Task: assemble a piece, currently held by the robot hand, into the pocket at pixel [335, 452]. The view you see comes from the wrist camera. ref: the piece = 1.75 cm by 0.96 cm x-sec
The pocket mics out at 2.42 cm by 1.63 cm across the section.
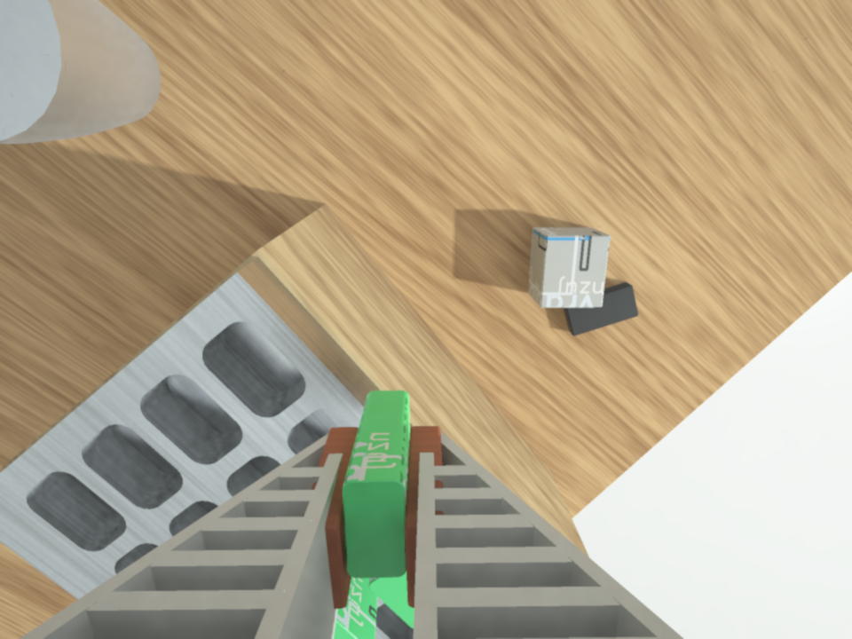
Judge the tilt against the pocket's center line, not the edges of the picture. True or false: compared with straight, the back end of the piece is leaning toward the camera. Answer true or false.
true

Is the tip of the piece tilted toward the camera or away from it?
away

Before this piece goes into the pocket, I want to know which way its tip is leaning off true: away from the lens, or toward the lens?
Away from the lens

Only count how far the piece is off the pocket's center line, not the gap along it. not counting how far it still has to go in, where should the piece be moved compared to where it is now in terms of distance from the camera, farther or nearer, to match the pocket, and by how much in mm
farther, 15 mm

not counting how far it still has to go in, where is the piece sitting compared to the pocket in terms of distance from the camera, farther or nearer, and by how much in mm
nearer, 15 mm

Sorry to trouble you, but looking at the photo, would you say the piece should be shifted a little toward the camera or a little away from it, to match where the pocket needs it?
away

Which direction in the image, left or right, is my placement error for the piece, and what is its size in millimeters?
Right, 12 mm

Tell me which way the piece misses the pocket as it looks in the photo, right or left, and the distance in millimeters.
Right, 12 millimeters

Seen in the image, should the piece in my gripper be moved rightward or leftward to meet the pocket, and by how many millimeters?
Leftward, 12 mm

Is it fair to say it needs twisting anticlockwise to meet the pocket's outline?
Yes

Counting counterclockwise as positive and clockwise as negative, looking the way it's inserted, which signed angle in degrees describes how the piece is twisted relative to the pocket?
-38°

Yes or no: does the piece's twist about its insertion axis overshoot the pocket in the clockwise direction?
Yes

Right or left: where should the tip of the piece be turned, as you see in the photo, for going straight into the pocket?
left
